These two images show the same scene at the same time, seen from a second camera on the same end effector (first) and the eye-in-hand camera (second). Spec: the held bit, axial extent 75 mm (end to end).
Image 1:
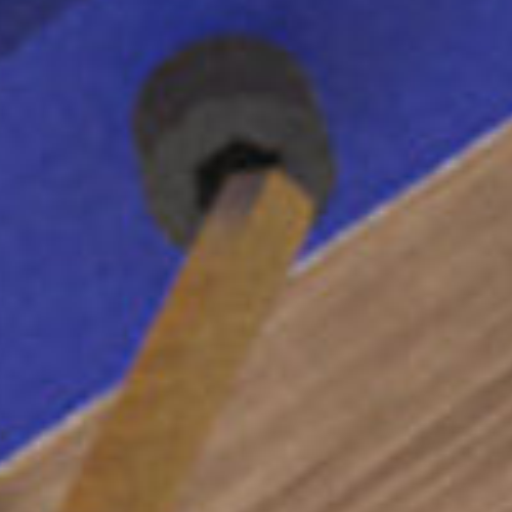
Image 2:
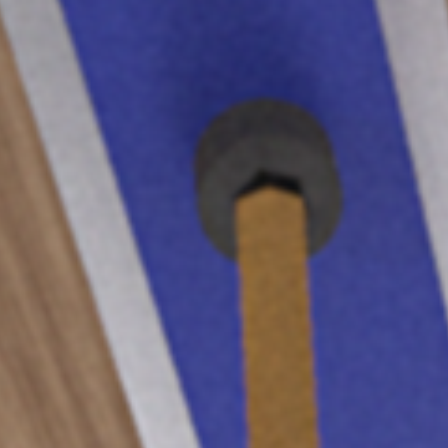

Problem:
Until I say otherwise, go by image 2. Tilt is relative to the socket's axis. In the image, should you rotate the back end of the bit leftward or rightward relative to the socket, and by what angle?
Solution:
Rightward, 5°

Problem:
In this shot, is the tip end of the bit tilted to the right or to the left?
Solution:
It's tilted to the right.

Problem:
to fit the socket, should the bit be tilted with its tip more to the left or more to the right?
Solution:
left

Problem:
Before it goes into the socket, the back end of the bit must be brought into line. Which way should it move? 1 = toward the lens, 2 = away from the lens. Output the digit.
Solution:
1

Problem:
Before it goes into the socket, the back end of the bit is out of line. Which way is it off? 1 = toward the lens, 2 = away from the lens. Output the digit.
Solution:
2

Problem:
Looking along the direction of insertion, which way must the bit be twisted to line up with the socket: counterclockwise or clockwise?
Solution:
counterclockwise

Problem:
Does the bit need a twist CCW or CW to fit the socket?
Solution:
It needs a 12° twist CCW.

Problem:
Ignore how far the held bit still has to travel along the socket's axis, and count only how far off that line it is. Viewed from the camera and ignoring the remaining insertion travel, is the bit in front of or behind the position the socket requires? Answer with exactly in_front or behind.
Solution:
in_front
